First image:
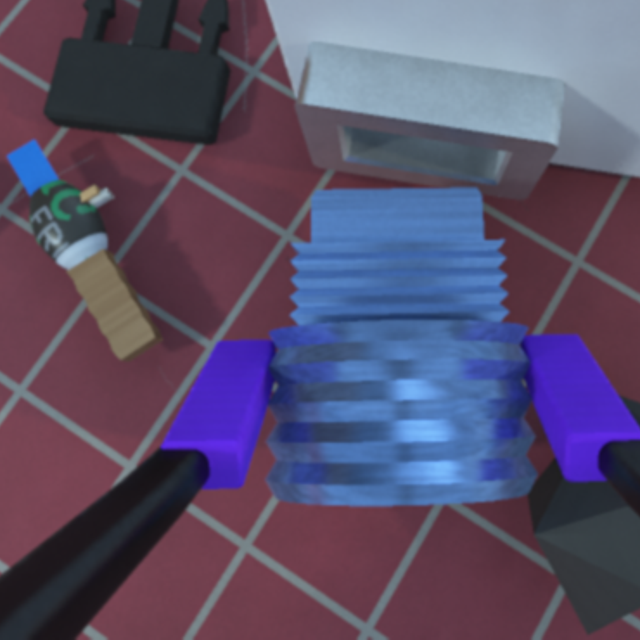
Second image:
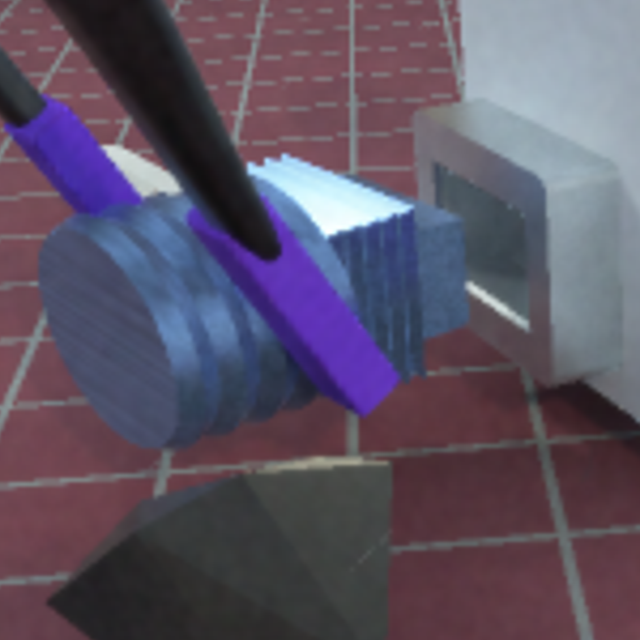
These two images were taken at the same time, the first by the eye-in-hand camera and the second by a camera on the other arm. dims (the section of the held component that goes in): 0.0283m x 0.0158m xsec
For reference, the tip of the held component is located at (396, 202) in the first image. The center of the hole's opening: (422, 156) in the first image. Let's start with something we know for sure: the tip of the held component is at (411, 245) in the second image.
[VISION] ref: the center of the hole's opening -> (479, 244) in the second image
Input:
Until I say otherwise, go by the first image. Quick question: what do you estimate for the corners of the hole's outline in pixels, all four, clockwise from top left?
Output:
(341, 127), (507, 153), (493, 183), (347, 160)
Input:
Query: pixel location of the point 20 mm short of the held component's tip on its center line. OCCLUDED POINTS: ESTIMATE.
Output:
(398, 313)
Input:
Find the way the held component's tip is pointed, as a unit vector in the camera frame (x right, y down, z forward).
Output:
[-0.02, -0.97, 0.24]
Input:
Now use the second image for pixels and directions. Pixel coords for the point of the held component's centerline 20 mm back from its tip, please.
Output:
(294, 280)
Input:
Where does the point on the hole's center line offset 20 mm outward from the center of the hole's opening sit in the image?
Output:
(354, 272)
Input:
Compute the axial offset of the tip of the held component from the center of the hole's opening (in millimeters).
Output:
9
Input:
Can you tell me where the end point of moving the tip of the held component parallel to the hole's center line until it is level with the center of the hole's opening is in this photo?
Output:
(469, 232)
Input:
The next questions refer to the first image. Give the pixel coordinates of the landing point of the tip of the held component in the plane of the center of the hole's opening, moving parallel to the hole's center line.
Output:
(404, 152)
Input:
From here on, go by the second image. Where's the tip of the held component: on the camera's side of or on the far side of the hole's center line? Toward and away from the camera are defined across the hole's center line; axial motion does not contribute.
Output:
far side
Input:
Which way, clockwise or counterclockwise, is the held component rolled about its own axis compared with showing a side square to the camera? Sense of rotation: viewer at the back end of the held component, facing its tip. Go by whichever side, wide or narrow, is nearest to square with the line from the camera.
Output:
clockwise
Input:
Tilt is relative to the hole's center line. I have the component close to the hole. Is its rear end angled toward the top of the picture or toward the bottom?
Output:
Bottom
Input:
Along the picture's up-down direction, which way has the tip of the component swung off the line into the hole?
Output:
Upward
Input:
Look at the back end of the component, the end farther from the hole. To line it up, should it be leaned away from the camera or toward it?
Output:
Away
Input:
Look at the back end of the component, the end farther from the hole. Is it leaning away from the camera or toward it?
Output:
Toward it
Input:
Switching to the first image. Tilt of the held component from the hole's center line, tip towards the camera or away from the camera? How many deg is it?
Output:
0 degrees
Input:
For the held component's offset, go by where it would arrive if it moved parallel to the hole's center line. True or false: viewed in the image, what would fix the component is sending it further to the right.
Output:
True
